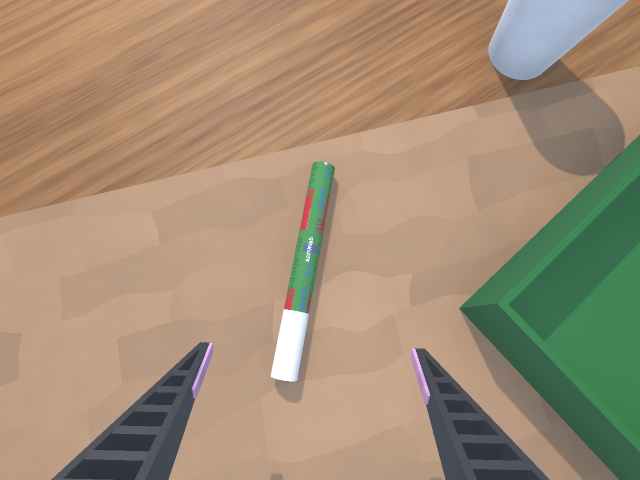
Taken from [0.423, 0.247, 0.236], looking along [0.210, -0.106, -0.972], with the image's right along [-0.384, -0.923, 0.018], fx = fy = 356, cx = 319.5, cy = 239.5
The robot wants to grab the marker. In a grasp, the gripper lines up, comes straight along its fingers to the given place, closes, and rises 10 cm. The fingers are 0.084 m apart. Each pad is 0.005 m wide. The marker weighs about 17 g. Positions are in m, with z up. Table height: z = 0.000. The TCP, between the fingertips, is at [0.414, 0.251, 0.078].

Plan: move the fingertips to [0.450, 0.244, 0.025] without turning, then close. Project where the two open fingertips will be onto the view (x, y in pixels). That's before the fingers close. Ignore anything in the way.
[229, 278] and [370, 282]

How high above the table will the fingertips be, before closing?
0.025 m

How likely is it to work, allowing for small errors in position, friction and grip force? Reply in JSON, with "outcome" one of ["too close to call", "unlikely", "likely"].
{"outcome": "unlikely"}

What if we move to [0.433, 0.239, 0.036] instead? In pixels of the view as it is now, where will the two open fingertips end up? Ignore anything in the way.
[245, 300] and [396, 305]

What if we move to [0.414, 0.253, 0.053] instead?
[223, 345] and [393, 350]

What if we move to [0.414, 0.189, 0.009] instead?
[337, 301] and [469, 305]

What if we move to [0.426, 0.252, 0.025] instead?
[229, 322] and [375, 326]
